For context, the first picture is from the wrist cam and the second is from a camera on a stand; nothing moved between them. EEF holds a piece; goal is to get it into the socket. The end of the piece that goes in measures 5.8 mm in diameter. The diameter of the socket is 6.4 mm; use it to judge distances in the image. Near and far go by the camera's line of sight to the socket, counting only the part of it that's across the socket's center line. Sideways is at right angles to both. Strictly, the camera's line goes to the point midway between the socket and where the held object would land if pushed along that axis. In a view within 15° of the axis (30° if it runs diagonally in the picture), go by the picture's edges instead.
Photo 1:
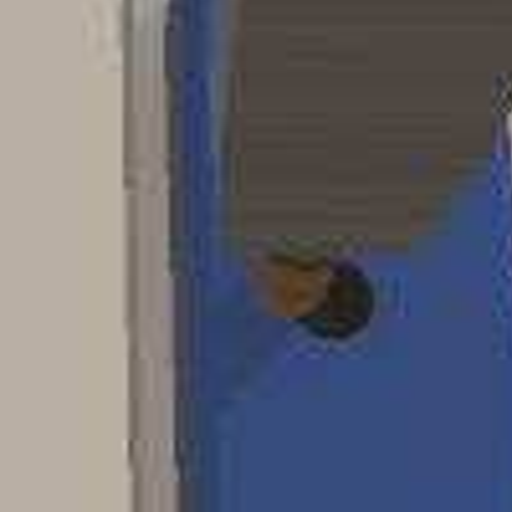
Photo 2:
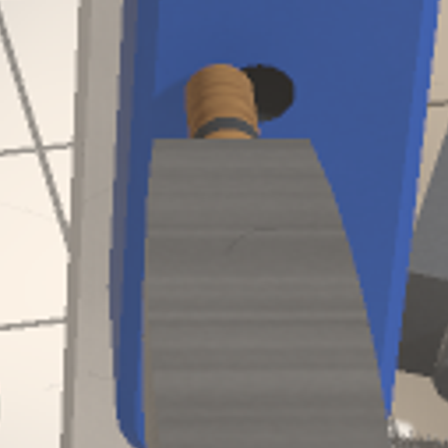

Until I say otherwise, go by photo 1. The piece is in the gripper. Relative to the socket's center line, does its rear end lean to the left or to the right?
left
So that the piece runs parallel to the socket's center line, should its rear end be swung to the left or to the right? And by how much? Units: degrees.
4° right
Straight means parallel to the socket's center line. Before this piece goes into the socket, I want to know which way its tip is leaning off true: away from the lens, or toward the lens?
Toward the lens
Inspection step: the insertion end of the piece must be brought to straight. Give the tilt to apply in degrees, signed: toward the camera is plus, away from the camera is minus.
-7°
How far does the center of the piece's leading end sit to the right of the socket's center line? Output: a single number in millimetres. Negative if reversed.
-3.5
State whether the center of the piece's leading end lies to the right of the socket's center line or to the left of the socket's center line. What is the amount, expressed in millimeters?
3.5 mm left
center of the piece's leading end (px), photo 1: (285, 283)
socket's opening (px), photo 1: (331, 298)
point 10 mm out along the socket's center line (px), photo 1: (353, 260)
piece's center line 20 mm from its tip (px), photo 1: (325, 157)
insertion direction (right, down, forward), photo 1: [0.00, 0.33, 0.95]
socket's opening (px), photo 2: (257, 93)
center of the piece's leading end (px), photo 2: (218, 92)
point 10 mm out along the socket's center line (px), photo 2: (265, 172)
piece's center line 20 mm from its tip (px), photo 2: (235, 224)
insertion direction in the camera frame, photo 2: [-0.09, -0.69, 0.72]
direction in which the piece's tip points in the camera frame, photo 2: [-0.10, -0.58, 0.81]
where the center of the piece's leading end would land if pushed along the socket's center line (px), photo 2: (217, 85)
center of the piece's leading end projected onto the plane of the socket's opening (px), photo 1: (284, 286)
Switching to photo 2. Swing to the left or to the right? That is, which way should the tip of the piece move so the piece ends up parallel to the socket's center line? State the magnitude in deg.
1° right
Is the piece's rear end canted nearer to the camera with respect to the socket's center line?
yes
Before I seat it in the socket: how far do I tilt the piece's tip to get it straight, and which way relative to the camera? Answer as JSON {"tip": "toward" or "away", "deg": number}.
{"tip": "toward", "deg": 8}
